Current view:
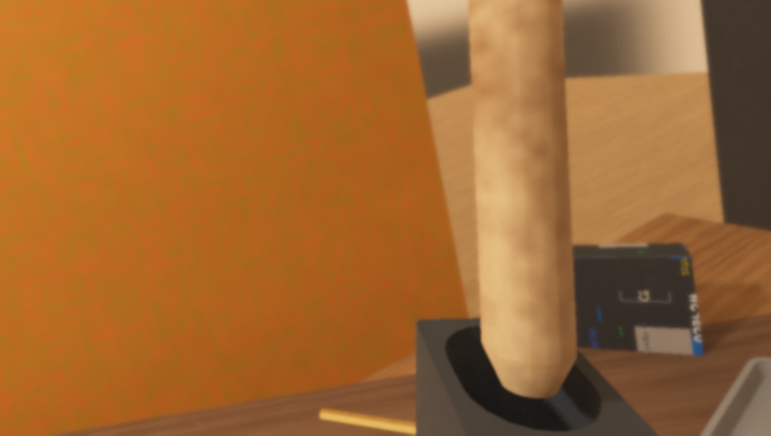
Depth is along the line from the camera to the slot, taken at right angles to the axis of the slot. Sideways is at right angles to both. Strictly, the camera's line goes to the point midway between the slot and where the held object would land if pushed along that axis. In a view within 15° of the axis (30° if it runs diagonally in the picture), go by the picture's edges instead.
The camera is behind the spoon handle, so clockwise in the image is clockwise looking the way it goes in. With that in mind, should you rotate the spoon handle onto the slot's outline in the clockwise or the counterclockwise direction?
Rotate it in the counterclockwise direction.

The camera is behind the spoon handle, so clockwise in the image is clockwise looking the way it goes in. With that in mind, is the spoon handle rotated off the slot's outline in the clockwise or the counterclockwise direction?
It's rotated off in the clockwise direction.

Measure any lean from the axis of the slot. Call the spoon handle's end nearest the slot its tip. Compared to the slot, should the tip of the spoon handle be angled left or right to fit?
Left.

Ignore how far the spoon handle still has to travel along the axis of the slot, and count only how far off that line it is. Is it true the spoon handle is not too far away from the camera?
Yes

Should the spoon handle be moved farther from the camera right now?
Yes

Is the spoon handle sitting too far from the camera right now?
No

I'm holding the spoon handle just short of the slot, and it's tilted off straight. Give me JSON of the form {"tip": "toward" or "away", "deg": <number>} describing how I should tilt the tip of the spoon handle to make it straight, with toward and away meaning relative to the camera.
{"tip": "away", "deg": 10}

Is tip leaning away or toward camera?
toward

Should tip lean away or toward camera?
away

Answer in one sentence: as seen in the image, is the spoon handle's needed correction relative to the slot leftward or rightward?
Its needed correction is leftward.

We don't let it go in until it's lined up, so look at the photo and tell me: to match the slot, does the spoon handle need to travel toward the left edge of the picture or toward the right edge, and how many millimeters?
Toward the left edge, 1.0 mm

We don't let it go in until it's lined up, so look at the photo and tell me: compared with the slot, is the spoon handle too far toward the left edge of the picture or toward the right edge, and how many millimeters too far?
Toward the right edge, 1.0 mm
